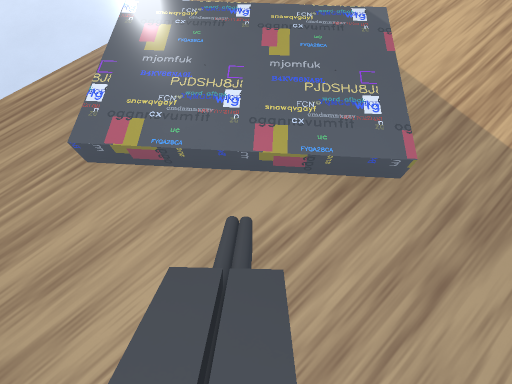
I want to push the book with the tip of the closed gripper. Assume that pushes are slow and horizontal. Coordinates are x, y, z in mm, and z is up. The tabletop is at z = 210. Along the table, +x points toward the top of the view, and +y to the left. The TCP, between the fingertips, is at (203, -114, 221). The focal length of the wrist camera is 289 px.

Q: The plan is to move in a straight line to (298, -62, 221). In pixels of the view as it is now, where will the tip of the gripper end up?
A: (162, 93)

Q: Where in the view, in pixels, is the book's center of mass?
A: (248, 78)

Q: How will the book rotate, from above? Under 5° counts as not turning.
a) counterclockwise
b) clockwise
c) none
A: b
